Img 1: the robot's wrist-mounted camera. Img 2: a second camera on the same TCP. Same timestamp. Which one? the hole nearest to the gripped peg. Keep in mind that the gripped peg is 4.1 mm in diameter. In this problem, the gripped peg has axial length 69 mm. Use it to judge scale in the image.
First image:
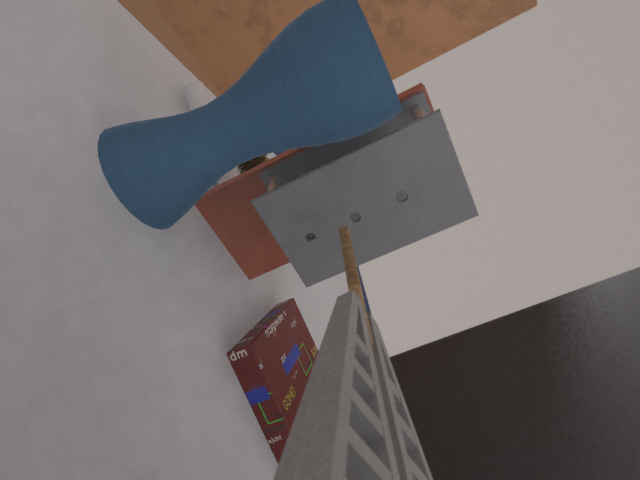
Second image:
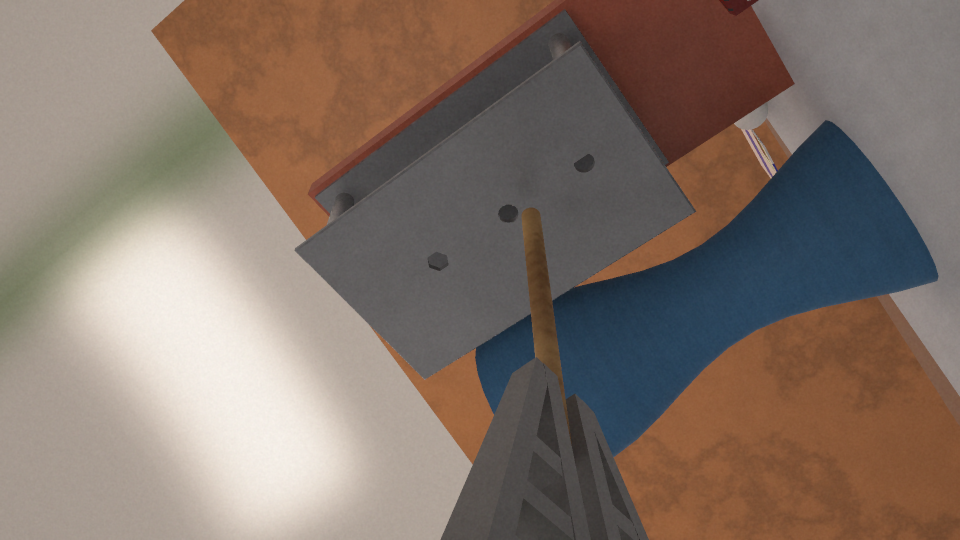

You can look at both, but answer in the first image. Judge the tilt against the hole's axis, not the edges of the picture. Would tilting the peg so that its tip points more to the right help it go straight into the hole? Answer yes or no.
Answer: yes
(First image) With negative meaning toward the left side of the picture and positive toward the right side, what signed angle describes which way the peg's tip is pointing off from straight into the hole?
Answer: -1.8°
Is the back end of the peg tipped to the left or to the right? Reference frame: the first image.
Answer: right
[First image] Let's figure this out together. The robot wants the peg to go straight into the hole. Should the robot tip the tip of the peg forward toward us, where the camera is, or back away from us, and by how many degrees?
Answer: Forward toward us, 4.1 degrees.
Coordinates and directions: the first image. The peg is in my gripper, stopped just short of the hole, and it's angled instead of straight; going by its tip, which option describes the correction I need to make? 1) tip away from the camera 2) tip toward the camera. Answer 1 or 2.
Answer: 2
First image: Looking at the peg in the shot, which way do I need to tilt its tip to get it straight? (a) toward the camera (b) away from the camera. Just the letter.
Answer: a
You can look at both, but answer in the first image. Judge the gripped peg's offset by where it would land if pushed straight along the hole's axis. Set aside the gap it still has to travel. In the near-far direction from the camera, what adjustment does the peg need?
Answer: Move it nearer the camera.
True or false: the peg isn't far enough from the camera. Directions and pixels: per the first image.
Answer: False
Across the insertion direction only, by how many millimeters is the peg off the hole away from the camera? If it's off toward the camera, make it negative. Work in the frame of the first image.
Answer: +1.3 mm
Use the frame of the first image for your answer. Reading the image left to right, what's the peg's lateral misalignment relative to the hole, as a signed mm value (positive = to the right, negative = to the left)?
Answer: -5.1 mm
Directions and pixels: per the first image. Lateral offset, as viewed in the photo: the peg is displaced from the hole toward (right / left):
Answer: Left
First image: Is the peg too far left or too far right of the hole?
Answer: left
